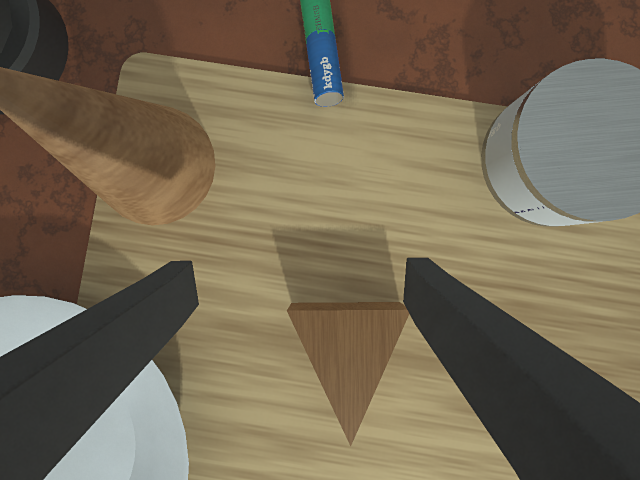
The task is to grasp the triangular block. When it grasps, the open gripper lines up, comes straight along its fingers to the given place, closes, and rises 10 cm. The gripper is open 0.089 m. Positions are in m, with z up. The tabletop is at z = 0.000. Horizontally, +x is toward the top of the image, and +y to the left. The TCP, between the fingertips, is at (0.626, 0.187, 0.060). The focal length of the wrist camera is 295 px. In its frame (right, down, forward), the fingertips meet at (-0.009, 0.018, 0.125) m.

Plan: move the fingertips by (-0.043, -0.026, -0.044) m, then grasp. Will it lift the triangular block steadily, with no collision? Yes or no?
Yes

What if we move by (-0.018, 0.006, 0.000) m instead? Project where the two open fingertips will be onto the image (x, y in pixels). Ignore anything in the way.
(180, 325) and (390, 323)

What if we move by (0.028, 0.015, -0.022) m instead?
(186, 223) and (362, 220)

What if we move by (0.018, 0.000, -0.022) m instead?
(215, 243) and (392, 240)

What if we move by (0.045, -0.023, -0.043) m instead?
(268, 197) and (423, 194)

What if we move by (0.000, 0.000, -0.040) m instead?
(226, 275) and (384, 273)

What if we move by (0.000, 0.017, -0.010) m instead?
(167, 281) and (361, 279)
